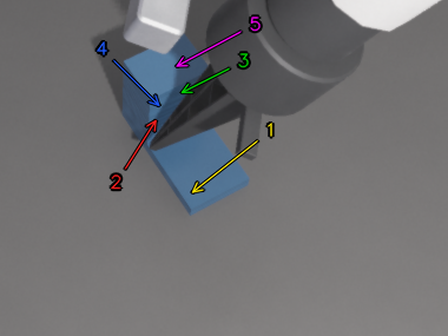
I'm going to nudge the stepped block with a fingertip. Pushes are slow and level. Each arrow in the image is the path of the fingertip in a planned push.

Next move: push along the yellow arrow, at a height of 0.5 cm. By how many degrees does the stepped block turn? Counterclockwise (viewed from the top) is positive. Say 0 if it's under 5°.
-33
